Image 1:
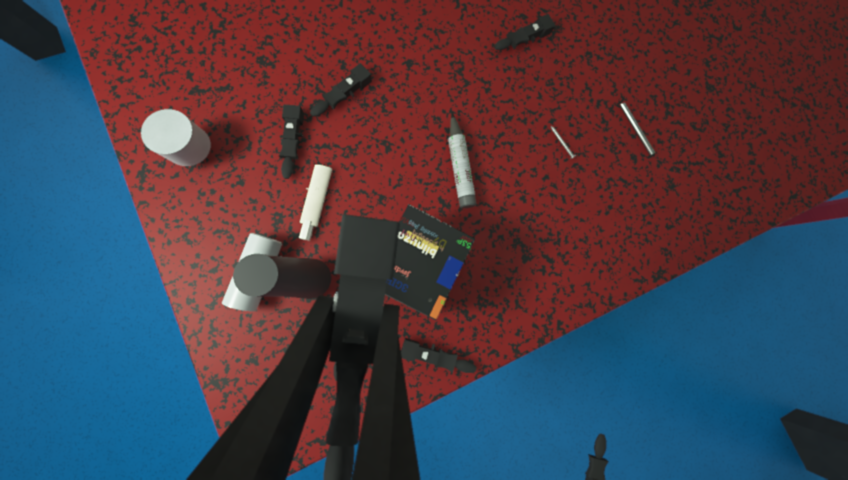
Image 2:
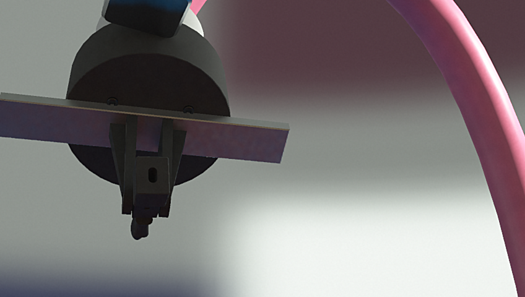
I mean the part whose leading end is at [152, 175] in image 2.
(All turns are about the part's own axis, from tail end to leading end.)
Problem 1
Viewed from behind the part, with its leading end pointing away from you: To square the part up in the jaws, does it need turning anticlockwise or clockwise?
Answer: anticlockwise
